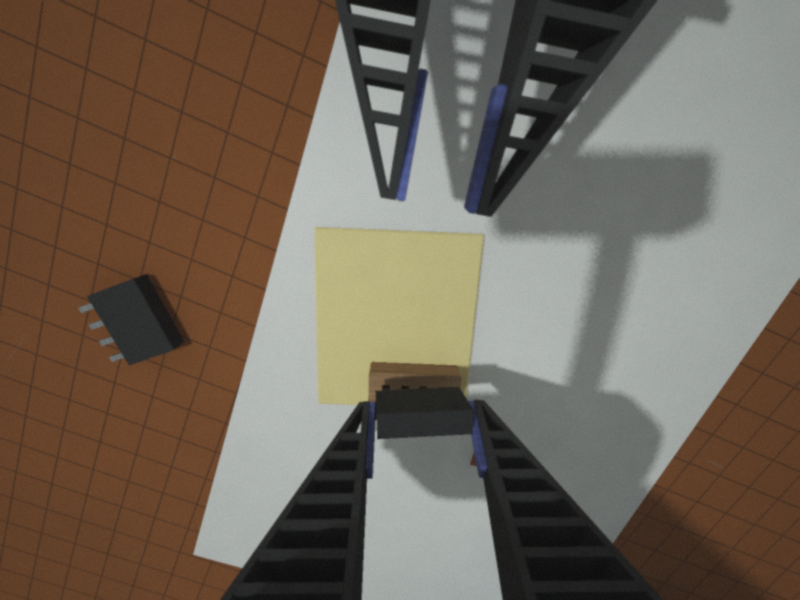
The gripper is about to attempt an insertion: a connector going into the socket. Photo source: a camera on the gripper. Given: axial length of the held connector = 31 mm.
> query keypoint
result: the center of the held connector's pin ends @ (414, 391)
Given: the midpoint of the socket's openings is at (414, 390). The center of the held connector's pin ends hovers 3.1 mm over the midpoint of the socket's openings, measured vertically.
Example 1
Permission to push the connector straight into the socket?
No. Swing the connector's tail end 5° left and 9° farther from the camera, pivoting on its leading end. Twist it 3° clockwise, as seen from its tail end. Move the connector 1.3 mm farther from the camera. Then guide it straight in.
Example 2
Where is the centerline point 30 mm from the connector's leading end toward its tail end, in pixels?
(425, 423)
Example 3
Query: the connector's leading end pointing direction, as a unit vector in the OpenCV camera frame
[-0.06, -0.14, 0.99]
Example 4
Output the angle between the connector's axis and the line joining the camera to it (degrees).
22°
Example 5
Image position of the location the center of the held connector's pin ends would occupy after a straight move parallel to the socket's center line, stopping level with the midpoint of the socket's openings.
(414, 387)
